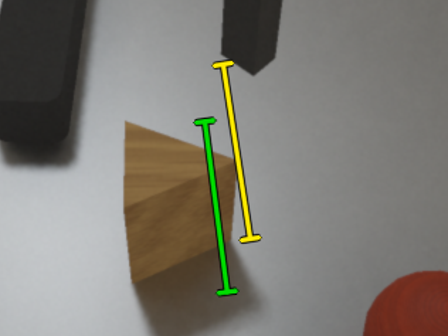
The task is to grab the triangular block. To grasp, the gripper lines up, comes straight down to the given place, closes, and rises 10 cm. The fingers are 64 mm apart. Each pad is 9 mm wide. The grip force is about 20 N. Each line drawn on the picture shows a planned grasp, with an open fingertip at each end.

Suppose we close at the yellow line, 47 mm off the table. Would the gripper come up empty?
Yes
